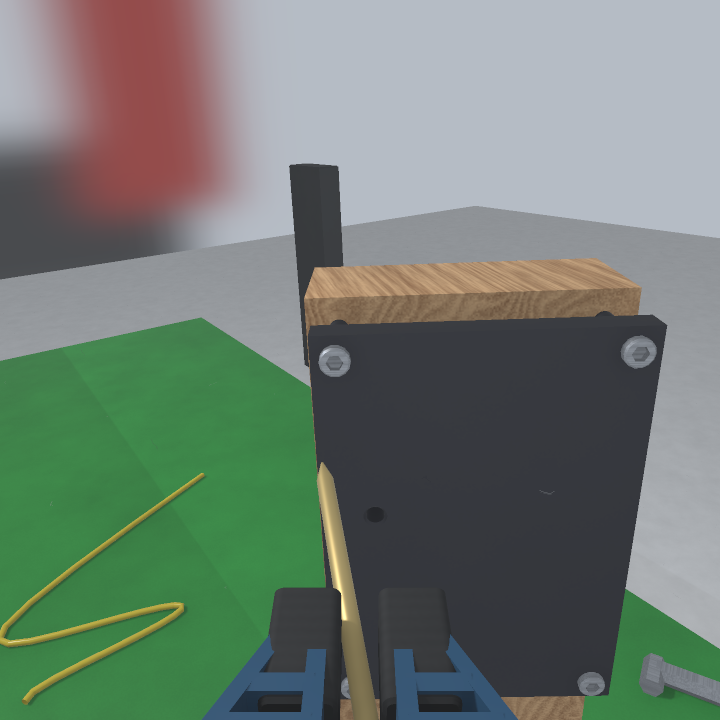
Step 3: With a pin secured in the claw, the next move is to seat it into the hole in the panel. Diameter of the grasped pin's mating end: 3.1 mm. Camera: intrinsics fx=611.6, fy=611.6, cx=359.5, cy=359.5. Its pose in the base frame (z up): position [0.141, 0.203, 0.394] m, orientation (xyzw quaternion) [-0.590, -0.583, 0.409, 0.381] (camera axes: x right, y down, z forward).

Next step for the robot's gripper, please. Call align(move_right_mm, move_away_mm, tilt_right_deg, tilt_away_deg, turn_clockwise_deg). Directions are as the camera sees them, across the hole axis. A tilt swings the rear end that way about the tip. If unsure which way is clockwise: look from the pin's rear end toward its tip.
align(11.7, 27.0, -11, -11, 0)
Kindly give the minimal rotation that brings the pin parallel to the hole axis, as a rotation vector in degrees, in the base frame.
[0, -11, -10]
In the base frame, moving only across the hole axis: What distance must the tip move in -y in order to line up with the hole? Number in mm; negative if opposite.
-9.5
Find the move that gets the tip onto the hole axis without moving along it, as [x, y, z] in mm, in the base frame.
[0.0, 9.5, -27.8]
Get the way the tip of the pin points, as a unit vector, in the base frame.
[-0.97, -0.17, 0.20]
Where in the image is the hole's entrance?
(375, 516)
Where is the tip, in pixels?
(322, 463)
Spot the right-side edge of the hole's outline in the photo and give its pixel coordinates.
(384, 516)
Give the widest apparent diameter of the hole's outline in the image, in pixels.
19
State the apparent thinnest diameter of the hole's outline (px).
16
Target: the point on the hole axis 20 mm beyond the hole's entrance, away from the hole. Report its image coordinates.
(376, 575)
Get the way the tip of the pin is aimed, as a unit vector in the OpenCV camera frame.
[-0.17, -0.54, 0.83]
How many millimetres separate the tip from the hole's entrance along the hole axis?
20.9 mm
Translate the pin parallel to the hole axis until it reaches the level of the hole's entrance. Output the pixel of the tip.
(328, 412)
